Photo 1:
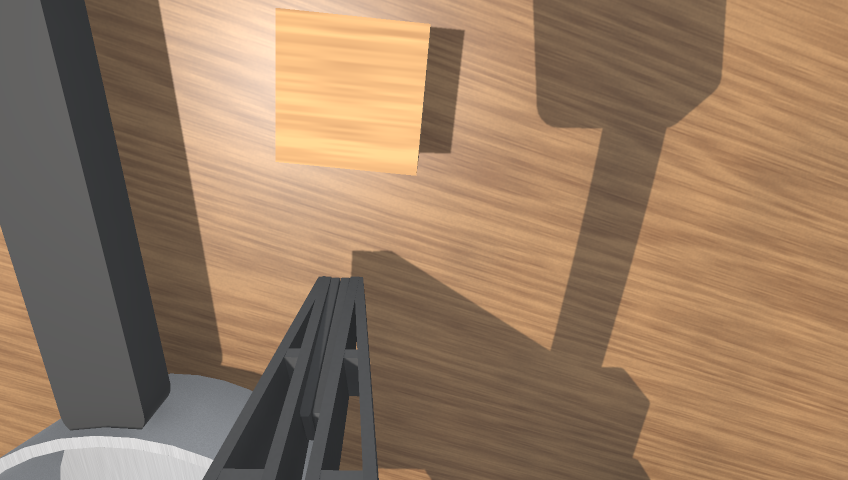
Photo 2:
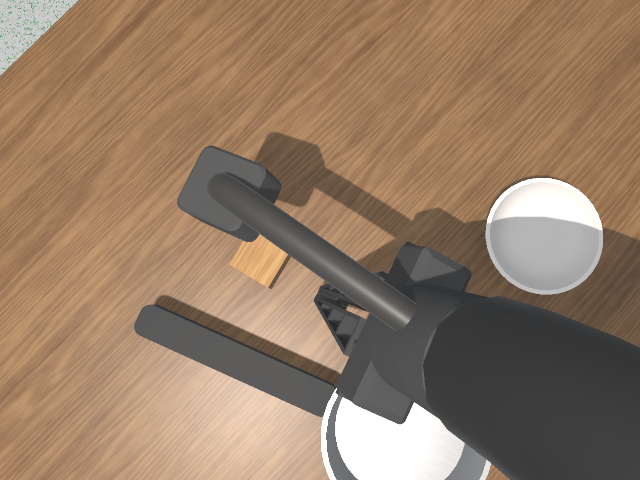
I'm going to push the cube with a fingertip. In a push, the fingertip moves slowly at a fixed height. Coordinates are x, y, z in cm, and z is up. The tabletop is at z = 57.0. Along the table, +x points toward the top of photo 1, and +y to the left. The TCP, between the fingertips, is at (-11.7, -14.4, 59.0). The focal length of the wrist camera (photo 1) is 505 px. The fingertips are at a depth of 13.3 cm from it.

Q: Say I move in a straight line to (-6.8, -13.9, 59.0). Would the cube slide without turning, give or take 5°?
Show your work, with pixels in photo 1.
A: The push goes from (342, 289) to (307, 98).
In photo 1, it goes mostly up.
The center of mass is at (359, 92).
The push's line passes left of the center of mass.
Pushing up, left of the center of mass, turns it clockwise.
Answer: No

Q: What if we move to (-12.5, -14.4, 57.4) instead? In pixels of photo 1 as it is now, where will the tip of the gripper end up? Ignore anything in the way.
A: (352, 291)

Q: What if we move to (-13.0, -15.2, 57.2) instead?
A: (381, 305)
